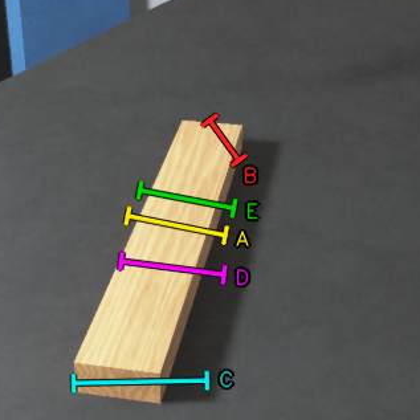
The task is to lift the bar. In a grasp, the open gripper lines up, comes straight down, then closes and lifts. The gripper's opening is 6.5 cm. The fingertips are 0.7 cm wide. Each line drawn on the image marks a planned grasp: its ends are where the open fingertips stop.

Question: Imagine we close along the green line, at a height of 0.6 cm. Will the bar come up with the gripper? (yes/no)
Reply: yes
